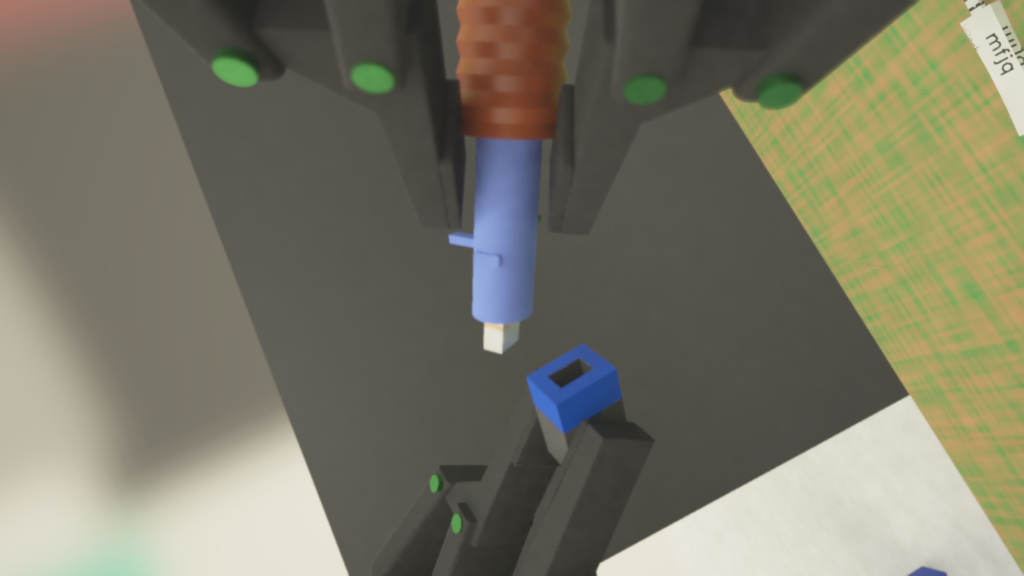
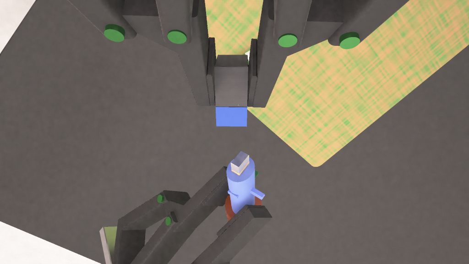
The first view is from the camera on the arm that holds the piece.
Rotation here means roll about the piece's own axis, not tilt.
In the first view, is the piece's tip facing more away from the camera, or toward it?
away
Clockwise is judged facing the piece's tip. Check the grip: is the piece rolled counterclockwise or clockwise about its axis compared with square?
counterclockwise
